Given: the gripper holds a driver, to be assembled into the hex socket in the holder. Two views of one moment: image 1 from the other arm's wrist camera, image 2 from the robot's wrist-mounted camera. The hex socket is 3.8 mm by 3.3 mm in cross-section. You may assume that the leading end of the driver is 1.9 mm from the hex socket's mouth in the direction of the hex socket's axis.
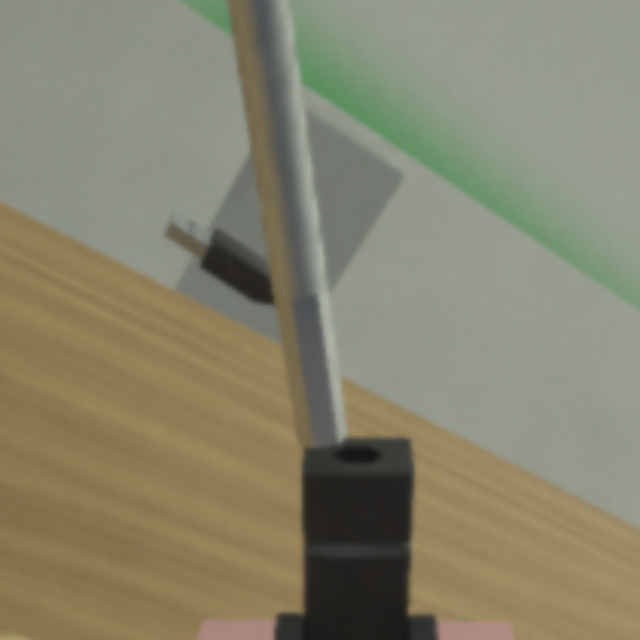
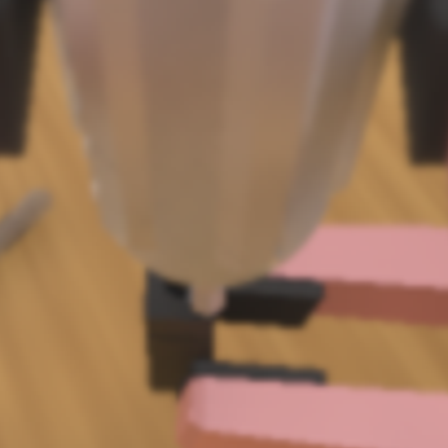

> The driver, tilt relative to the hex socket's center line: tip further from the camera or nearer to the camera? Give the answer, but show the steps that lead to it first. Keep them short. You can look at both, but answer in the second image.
If it were straight, the driver would be seen about 20° from end-on
It's seen about 13° from end-on
Its rear end leans 20 - 13 = 7° nearer to the camera, so its tip points further from the camera
So: further
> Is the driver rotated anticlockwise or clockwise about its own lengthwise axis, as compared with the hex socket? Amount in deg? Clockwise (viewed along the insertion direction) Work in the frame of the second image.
Hard to tell from this view: somewhere between 5° clockwise and 25° anticlockwise. A closer look or another angle would help.
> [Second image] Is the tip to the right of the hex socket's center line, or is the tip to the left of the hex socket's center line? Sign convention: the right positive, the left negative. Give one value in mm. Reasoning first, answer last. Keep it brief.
Tip at x=206, y=299, hex socket at x=180, y=282
Gap along the axis ≈ 1.9 mm
Pushed straight in, it lands at x=206, y=305
Its miss has a component of 26.4 px to the right
Scale that way ≈ 9.84 px/mm
Offset = 26.4 / 9.84 = 2.7 mm
So: 2.7
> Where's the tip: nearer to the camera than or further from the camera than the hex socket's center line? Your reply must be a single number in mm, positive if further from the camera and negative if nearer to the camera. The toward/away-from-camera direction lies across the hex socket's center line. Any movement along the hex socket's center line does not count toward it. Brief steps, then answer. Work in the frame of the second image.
The second image: tip at x=206, y=299, hex socket at x=180, y=282
The first image: tip at x=323, y=442, hex socket at x=357, y=454
Let g be the gap along the axis, d the offset away from the second image's camera, and s the offset to the right in the second image
s ≈ 2.7 mm
In the second image it looks -1.7 mm out along the axis: 0.36 g + 0.93 d - 0.02 s = -1.7
In the first image it looks 0.8 mm out along the axis: 0.94 g + 0.01 d - 0.34 s = 0.8
Solving: g = 1.9 mm, d = -2.5 mm
So: -2.5
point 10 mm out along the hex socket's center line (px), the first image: x=359, y=309
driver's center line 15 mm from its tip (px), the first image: x=288, y=206
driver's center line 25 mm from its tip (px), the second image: x=209, y=235
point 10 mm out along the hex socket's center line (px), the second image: x=180, y=245
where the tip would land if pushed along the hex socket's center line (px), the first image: x=323, y=468
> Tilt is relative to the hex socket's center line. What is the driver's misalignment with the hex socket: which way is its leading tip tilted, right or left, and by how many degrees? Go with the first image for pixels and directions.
Right, 8 degrees
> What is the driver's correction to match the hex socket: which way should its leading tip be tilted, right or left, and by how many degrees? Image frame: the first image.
Left, 8 degrees
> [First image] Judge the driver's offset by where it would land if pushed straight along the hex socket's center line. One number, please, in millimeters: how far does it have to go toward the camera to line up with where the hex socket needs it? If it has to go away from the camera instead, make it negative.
-2.7 mm
